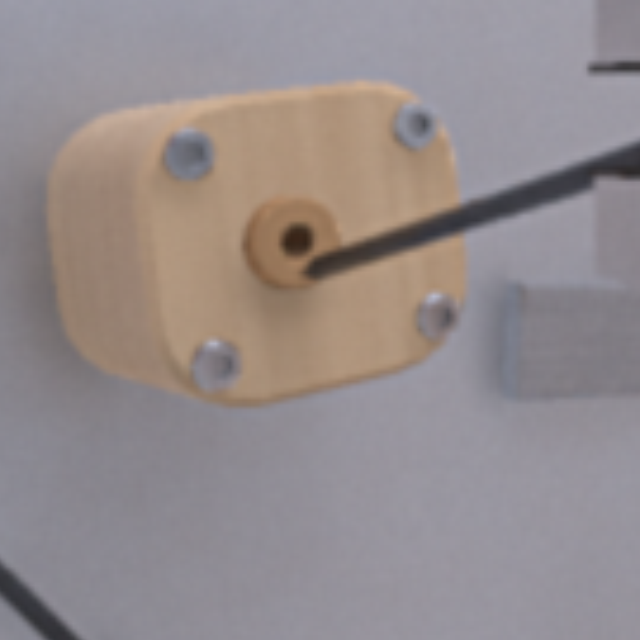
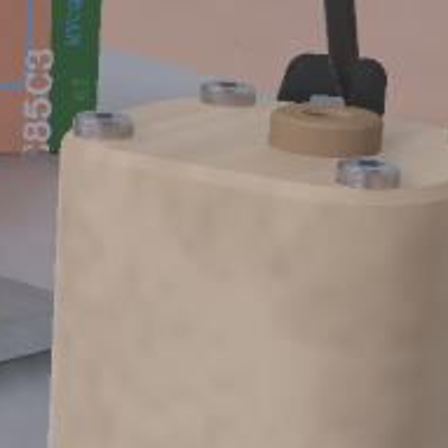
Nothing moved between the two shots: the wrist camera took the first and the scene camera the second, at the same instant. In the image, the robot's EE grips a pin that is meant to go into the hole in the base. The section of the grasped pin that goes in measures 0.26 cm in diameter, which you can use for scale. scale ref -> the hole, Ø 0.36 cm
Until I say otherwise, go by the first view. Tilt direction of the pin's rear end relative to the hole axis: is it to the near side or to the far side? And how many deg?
2.4° to the far side
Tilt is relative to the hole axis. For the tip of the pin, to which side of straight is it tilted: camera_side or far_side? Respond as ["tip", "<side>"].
["tip", "camera_side"]
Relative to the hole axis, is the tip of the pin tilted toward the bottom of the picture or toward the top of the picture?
down
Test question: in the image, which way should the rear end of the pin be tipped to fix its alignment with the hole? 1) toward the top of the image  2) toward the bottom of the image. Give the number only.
2
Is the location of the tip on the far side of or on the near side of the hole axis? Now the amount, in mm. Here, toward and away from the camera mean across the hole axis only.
0.5 mm to the far side
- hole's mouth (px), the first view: (298, 242)
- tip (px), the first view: (301, 274)
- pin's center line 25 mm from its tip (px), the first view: (429, 230)
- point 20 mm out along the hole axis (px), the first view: (387, 248)
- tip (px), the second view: (347, 106)
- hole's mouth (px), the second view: (327, 113)
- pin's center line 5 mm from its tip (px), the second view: (343, 49)
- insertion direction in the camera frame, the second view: [-0.06, 0.92, 0.38]
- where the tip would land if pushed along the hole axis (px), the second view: (347, 108)
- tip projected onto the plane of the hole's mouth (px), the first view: (300, 274)
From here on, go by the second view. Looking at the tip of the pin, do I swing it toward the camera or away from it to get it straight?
Toward
